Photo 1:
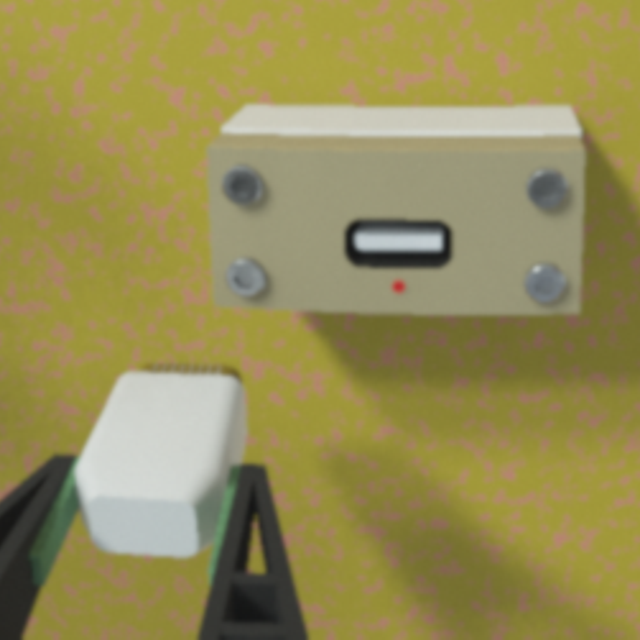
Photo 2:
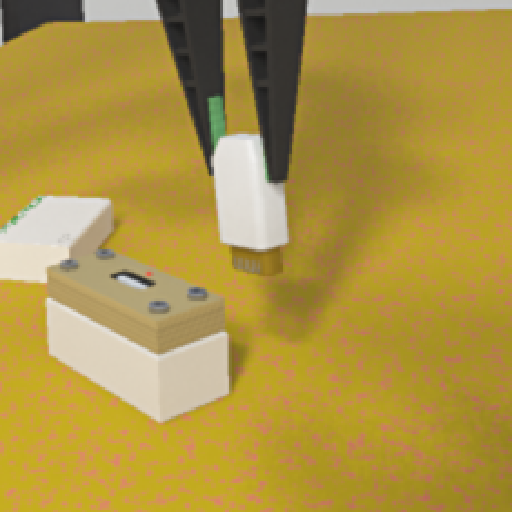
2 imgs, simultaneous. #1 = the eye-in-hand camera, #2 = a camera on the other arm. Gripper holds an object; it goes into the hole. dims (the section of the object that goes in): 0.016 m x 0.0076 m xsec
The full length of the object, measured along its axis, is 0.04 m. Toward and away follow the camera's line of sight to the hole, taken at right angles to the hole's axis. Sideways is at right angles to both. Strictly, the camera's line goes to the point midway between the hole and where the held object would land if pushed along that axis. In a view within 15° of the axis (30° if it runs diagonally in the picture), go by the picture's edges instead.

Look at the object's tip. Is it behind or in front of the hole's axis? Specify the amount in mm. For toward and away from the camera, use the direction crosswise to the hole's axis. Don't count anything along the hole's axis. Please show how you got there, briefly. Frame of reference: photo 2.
Photo 2: tip at [257, 269], hole at [132, 279]
Photo 1: tip at [190, 385], hole at [398, 244]
Let g be the gap along the axis, d the offset away from photo 2's camera, and s the offset to the right in photo 2
s ≈ 37.5 mm
In photo 2 it looks 2.1 mm out along the axis: 0.93 g + 0.37 d - 0.02 s = 2.1
In photo 1 it looks -25.7 mm across the axis (right is positive): 0.88 d - 0.48 s = -25.7
Solving: g = 6.5 mm, d = -8.8 mm
Answer: in front, 8.8 mm
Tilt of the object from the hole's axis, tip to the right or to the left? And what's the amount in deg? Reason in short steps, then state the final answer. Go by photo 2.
Tip at [257, 269]
30 mm back along its center line: [247, 170]
If it were straight, that would be at [255, 171]
The difference has a component of 7.6 px to the left
At about 3.51 px/mm, that's 7.6 / 3.51 = 2.2 mm
Its rear end leans asin(2.2 / 30) = 4° that way, so its tip points to the right
Answer: right, 4 deg
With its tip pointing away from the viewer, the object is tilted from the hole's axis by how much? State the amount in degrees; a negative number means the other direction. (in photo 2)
-5
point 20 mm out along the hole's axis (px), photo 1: [387, 292]
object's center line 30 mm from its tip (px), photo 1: [156, 485]
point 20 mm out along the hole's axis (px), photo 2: [129, 218]
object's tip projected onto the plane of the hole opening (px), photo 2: [257, 290]
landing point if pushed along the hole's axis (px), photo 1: [201, 367]
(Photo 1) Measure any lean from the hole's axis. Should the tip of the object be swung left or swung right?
It should be swung right.
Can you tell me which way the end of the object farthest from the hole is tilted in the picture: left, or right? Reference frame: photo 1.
Right
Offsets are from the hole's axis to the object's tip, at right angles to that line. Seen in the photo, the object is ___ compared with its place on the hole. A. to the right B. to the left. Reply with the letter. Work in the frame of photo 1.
B
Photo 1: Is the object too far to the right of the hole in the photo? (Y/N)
N
